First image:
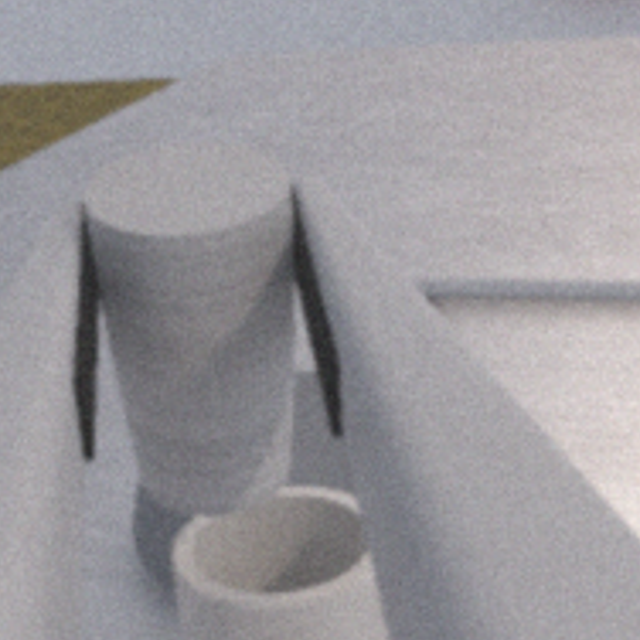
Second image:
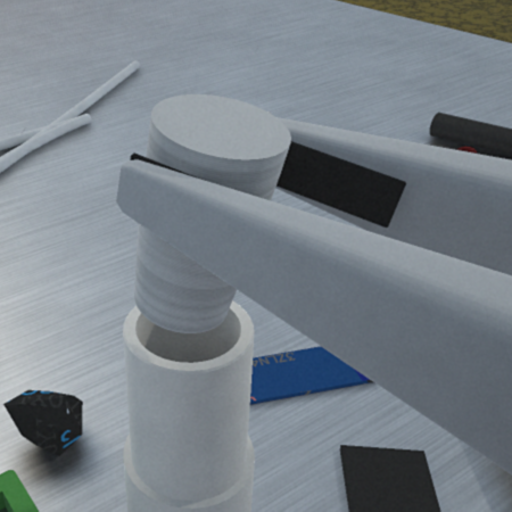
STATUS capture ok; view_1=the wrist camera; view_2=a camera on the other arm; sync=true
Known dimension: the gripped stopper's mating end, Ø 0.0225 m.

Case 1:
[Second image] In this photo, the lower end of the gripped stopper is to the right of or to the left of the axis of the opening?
Left
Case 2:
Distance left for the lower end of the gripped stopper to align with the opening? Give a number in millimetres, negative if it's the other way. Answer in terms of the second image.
-1
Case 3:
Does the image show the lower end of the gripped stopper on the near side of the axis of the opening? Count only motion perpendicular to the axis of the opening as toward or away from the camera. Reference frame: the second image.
Yes
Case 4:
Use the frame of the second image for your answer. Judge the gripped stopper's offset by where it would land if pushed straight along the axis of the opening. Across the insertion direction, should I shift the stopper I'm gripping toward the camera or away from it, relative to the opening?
I should shift it away from the camera.
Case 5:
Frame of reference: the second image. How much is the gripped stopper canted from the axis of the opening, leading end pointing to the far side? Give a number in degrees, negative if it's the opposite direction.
+2
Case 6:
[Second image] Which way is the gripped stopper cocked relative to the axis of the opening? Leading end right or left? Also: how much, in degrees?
10° left
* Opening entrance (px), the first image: (280,541)
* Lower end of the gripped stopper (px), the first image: (214,465)
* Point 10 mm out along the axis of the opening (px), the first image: (270,469)
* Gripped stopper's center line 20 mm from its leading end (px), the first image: (201,328)
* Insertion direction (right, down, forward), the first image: [0.14, 0.97, 0.19]
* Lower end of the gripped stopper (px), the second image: (180,300)
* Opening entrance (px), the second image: (188,326)
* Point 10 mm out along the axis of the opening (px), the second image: (187,289)
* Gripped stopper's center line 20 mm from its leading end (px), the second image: (199,218)
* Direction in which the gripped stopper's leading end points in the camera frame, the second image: [-0.13, 0.81, 0.57]
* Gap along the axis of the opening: 12 mm
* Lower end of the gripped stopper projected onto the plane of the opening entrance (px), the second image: (181,348)
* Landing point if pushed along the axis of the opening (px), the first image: (227,555)
